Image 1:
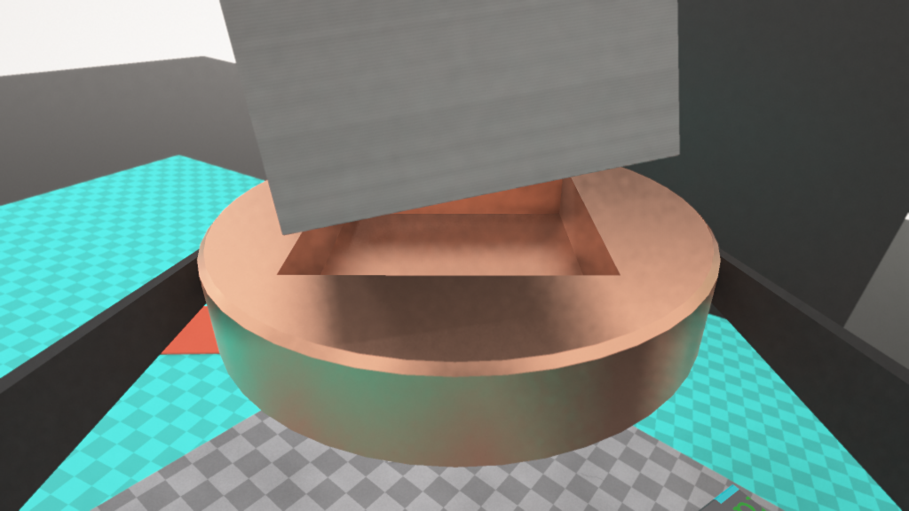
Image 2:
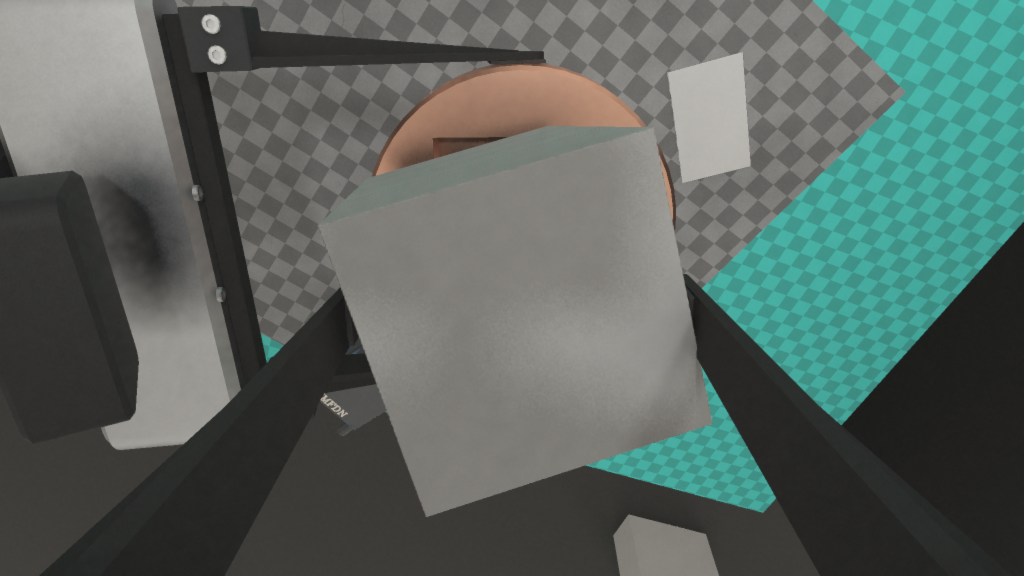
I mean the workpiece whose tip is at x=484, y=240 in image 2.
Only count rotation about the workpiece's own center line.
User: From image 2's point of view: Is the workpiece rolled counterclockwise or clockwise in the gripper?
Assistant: Counterclockwise
